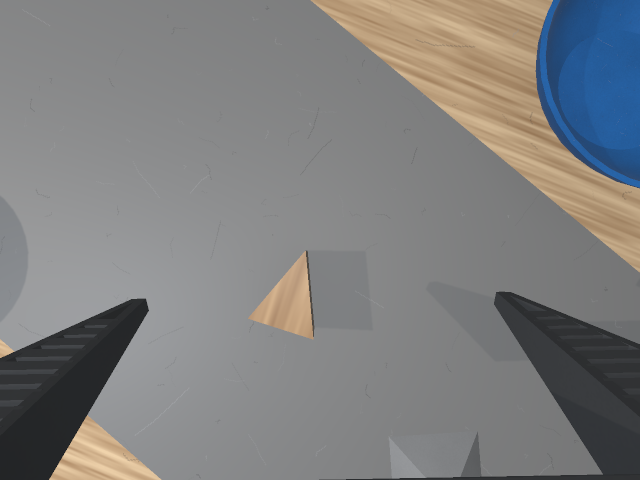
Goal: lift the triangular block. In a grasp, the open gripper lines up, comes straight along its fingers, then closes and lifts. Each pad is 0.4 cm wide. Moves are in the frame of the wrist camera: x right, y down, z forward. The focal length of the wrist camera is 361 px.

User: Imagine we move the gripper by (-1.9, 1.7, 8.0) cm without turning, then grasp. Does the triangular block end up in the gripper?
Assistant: Yes
